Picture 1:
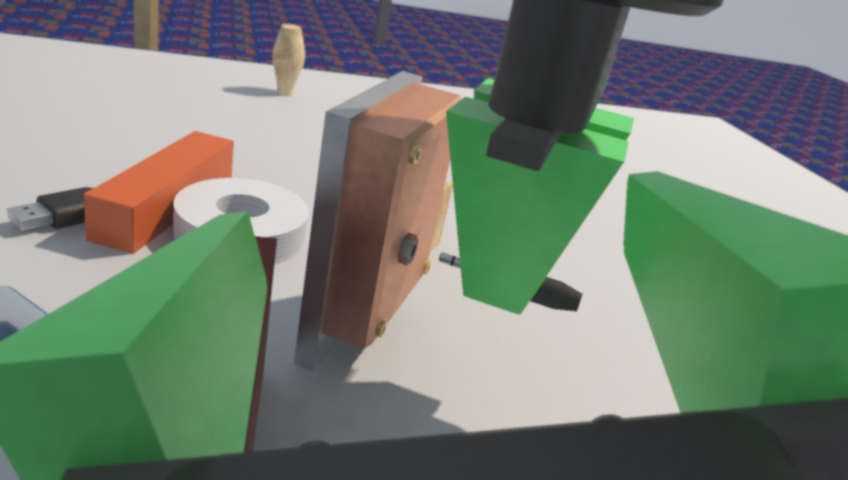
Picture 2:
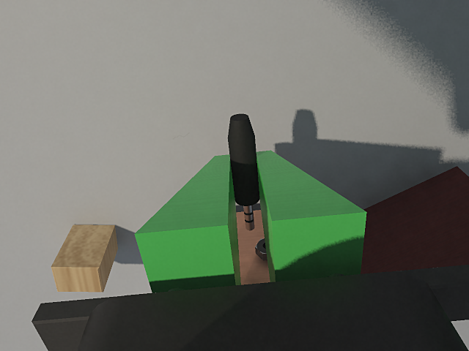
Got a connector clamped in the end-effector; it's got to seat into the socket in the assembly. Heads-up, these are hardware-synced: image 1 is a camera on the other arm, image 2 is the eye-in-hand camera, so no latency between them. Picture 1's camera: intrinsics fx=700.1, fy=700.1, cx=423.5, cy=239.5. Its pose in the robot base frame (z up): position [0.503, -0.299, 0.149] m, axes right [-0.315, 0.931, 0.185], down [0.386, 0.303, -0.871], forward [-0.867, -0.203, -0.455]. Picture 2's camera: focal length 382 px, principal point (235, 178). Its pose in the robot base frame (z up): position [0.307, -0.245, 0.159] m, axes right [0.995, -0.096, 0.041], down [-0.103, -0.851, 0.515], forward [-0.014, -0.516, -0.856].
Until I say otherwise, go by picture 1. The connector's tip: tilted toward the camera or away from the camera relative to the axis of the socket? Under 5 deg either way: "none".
none

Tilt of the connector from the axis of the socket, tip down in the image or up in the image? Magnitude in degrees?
0 deg

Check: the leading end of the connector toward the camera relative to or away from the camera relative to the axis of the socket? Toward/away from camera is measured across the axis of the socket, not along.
Away

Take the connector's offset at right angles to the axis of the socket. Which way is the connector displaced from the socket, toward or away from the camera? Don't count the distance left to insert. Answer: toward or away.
away

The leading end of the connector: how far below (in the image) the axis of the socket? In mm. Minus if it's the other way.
-1

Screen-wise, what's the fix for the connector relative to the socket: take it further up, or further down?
Take it further down on the screen.
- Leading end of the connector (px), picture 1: (439, 256)
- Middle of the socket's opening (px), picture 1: (413, 250)
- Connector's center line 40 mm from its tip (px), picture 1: (560, 296)
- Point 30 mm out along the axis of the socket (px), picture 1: (504, 280)
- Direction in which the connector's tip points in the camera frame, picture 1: [-0.93, -0.30, 0.20]
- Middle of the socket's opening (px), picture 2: (268, 245)
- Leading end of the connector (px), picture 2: (250, 228)
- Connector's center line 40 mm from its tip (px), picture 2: (241, 134)
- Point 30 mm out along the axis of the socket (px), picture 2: (263, 180)
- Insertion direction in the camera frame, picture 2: [0.10, 0.85, 0.52]
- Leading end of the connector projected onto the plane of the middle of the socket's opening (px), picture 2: (251, 243)
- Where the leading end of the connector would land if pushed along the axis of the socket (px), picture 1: (418, 249)

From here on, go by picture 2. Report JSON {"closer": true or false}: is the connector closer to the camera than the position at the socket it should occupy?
{"closer": false}

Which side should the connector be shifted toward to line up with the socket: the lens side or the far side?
the lens side
